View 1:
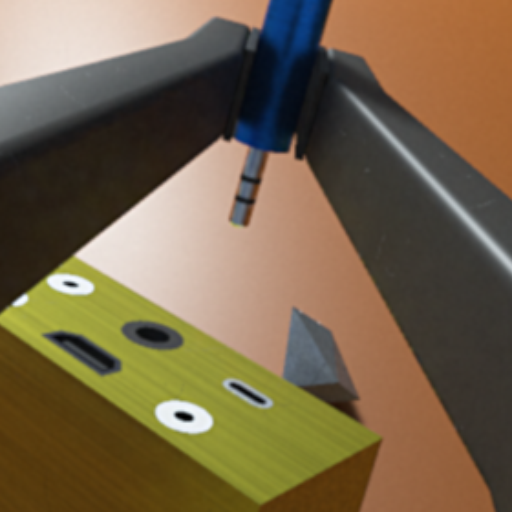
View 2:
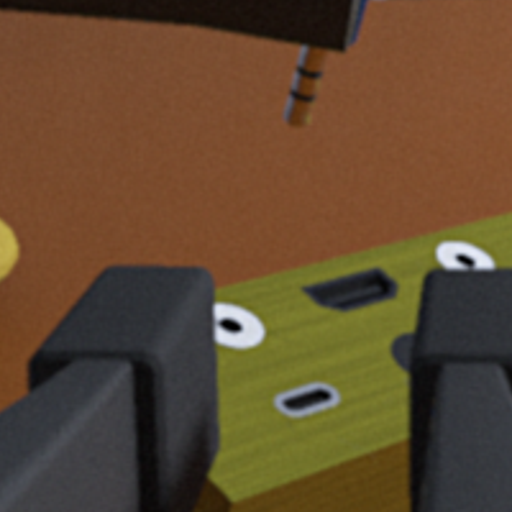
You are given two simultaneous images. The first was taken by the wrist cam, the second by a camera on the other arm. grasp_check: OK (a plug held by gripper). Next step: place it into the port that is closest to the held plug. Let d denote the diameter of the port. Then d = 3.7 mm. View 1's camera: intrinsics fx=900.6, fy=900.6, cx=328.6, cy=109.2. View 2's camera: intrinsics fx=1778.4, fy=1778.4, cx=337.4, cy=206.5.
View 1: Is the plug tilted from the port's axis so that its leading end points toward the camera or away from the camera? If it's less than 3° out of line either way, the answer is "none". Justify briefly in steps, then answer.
If it were straight, the plug would be seen about 74° from end-on
It's seen about 72° from end-on
Its rear end leans 74 - 72 = 2° toward the camera, so its leading end points away from the camera
Answer: none
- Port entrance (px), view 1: (184, 416)
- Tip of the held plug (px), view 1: (237, 225)
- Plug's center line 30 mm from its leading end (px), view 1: (288, 46)
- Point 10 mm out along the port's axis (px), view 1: (199, 361)
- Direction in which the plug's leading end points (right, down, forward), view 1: [-0.28, 0.95, 0.16]
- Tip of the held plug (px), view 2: (295, 122)
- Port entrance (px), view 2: (230, 325)
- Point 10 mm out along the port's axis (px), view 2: (248, 269)
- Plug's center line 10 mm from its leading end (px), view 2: (313, 56)
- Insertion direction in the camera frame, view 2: [-0.28, 0.82, 0.50]
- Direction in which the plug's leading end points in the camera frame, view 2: [-0.25, 0.83, 0.50]
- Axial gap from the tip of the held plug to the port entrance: 34.0 mm
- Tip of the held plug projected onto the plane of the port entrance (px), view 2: (230, 325)
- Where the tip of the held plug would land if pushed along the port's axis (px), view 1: (184, 416)
